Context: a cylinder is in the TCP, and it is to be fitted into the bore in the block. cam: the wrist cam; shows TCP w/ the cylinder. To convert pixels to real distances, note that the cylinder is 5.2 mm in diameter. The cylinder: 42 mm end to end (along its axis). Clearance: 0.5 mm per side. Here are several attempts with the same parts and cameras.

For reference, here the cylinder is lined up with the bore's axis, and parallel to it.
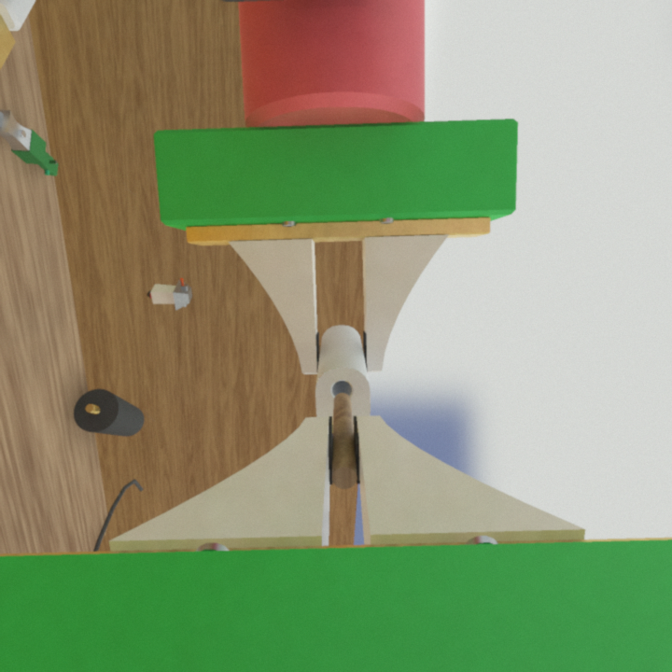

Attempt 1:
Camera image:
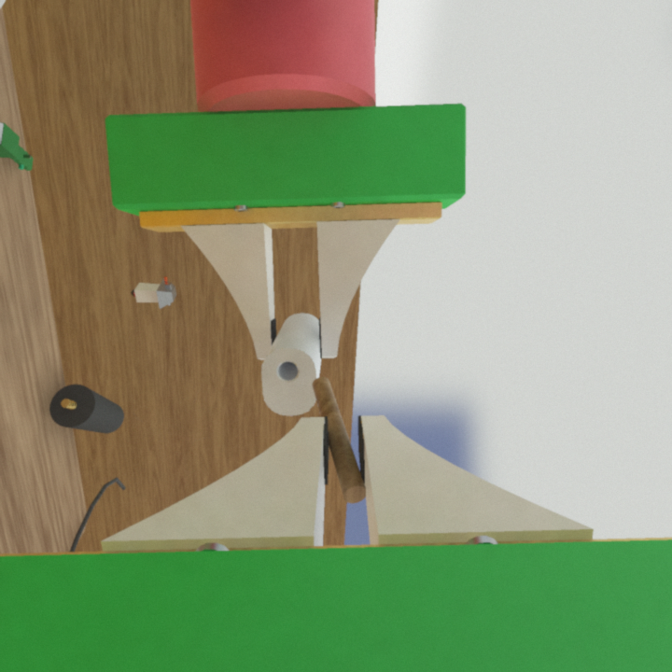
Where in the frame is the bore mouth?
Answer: (287, 371)
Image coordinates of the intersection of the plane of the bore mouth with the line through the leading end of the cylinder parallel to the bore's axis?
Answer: (322, 372)

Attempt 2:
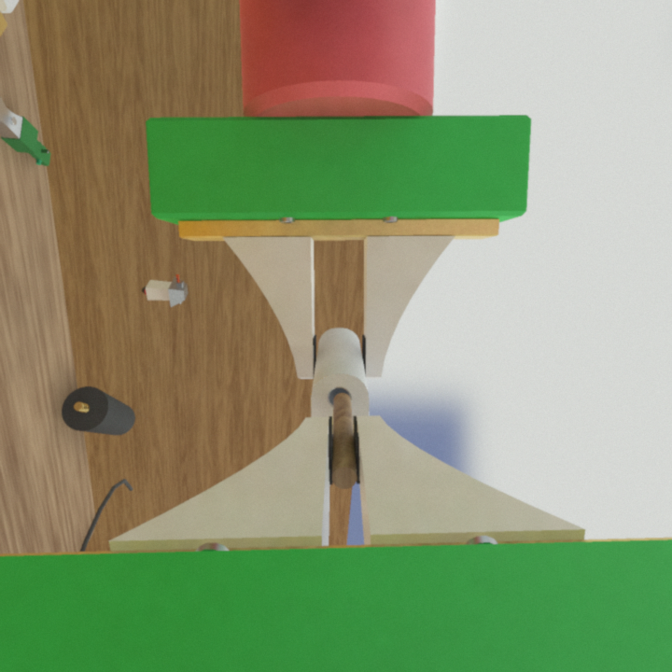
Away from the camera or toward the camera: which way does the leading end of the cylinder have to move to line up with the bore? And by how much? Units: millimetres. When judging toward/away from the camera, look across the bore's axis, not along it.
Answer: toward, 0.9 mm
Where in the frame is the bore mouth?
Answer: (339, 398)
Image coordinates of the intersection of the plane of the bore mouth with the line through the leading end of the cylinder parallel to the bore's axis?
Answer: (342, 400)

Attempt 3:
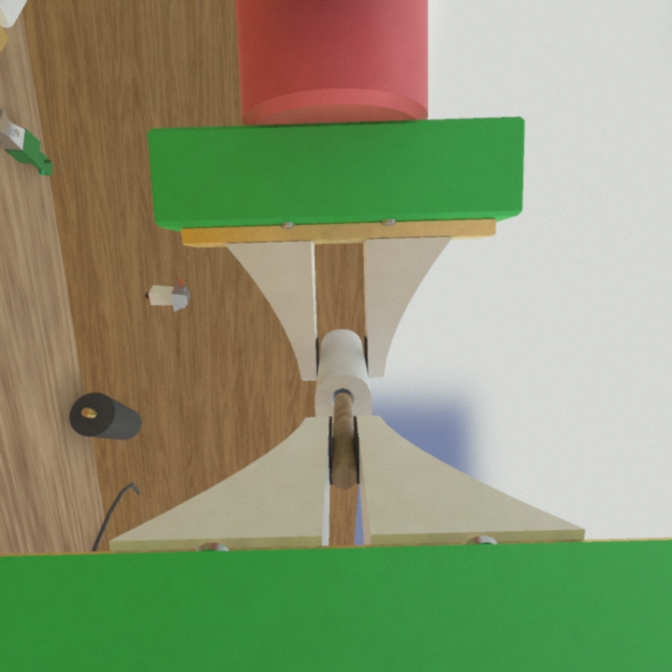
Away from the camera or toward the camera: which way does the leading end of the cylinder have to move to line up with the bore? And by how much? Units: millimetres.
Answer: away, 0.5 mm
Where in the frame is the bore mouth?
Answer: (342, 398)
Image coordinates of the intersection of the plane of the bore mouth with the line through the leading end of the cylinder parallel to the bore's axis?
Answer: (342, 397)

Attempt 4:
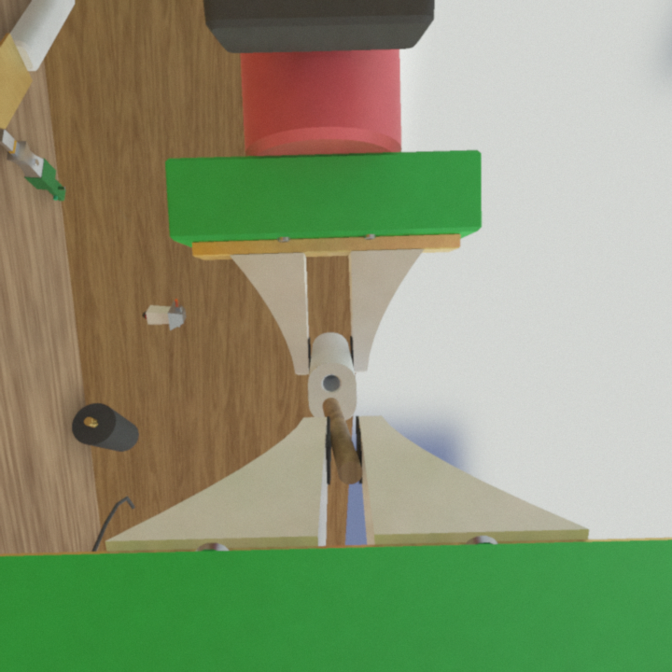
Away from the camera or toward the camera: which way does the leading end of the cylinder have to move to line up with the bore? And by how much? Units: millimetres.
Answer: away, 1.4 mm
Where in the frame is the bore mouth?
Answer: (331, 383)
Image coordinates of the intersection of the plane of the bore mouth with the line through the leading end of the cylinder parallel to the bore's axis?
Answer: (329, 379)

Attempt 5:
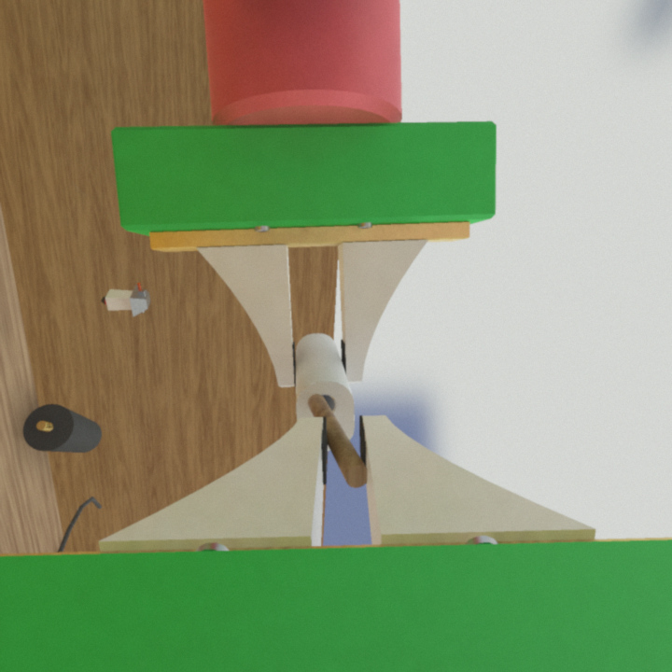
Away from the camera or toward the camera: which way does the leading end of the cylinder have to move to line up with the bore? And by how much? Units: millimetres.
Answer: away, 1.6 mm
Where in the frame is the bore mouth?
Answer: (324, 405)
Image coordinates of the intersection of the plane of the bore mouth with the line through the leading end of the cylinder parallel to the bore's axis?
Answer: (316, 401)
